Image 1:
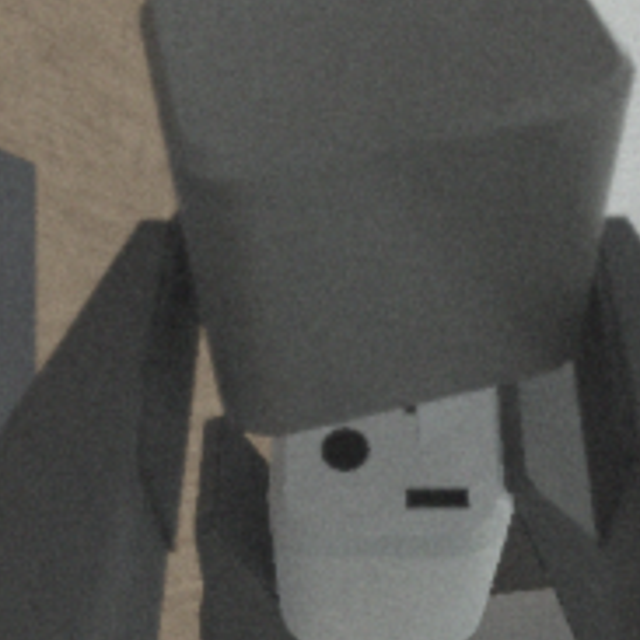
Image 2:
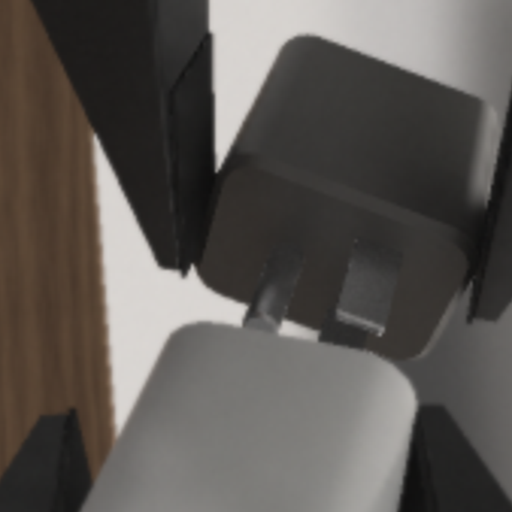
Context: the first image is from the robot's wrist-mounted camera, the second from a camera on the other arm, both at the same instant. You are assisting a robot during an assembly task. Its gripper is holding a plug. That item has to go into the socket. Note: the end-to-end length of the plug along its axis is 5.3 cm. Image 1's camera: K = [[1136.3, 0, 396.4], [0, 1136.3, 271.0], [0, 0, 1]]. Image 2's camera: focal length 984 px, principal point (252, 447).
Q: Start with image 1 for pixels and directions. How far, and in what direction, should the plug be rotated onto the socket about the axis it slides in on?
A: 15 degrees clockwise
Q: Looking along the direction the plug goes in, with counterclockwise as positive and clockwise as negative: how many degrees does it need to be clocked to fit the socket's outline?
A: -15°
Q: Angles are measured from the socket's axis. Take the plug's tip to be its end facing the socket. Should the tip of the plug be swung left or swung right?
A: It should be swung left.
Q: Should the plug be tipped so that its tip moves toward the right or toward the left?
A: Its tip should move toward the left.
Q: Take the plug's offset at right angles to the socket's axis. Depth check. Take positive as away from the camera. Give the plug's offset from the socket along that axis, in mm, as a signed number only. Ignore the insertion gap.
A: +0.8
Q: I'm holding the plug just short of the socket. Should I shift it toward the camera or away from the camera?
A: I should shift it toward the camera.
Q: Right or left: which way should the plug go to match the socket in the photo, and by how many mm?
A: Right, 1.5 mm
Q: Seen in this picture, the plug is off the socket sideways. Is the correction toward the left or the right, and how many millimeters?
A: Toward the right, 1.5 mm
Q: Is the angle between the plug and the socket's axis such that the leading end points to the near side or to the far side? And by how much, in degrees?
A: near side, 3°
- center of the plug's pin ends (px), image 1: (385, 399)
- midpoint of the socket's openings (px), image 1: (393, 449)
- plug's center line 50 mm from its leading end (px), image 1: (381, 58)
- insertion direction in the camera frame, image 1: [-0.04, 0.59, 0.81]
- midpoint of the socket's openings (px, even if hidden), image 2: (292, 404)
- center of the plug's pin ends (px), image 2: (303, 346)
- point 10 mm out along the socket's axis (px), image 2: (313, 346)
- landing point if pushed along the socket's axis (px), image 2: (280, 407)
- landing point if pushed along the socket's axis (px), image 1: (382, 443)
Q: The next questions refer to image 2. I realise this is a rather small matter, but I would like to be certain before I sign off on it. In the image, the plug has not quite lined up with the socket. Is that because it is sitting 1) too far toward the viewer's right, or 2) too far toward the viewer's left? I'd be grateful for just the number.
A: 2
